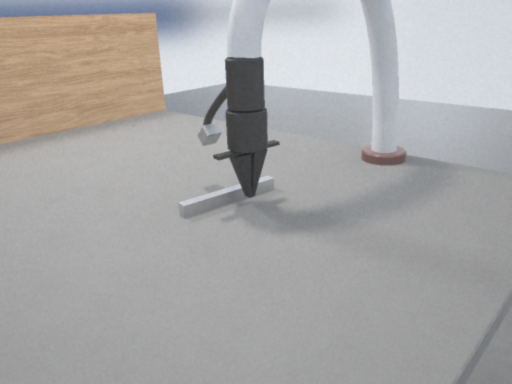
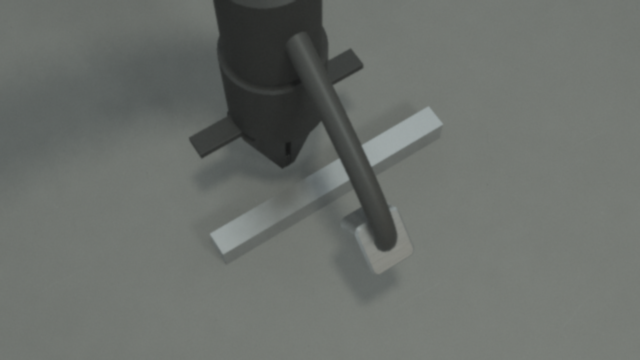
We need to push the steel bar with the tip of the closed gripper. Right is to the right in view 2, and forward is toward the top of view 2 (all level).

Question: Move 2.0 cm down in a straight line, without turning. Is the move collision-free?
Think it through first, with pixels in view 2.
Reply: Path of the gripper's tip: (283, 158) to (284, 171)
Height above the table: 1.4 cm to -0.6 cm
After 1.4 cm, a finger hits the table at (287, 175).
Answer: No
